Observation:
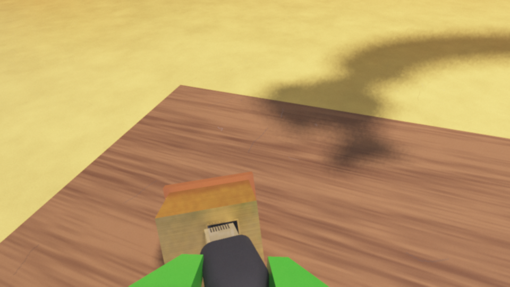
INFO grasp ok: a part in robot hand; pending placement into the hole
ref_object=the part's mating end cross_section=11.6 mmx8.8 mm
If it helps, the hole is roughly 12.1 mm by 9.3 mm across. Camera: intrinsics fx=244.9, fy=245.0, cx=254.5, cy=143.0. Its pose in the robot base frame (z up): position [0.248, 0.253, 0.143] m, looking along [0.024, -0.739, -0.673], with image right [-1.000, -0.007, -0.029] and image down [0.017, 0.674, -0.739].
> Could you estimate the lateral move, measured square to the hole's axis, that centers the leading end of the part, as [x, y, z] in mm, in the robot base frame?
[-1.6, -0.3, -0.1]
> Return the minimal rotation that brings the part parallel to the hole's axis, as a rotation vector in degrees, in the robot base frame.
[-2, 5, -8]
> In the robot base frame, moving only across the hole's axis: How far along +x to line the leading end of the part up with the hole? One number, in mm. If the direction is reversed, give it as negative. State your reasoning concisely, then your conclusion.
Move right ≈ 1.6 mm, along [-0.99, -0.12, -0.11]
Move farther from the camera ≈ -0.1 mm, along [0.03, 0.55, -0.84]
x: 1.6 × -0.99 + -0.1 × 0.03 = -1.6 mm
Answer: -1.6
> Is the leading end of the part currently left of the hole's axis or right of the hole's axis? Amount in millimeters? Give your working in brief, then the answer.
Tip at (219, 233), hole at (223, 230)
Gap along the axis ≈ 1.6 mm
Pushed straight in, it lands at (219, 231)
Its miss has a component of 3.9 px left
Scale that way ≈ 2.47 px/mm
Offset = 3.9 / 2.47 = 1.6 mm
Answer: 1.6 mm left
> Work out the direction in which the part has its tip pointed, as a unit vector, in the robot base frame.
[0.32, -0.78, -0.54]
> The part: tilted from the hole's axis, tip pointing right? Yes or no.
No
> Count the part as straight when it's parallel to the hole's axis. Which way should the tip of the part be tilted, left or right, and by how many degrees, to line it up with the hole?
Right, 10 degrees
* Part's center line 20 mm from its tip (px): (229, 262)
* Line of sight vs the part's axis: 29 deg
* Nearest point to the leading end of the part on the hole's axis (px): (223, 232)
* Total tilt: 10 deg
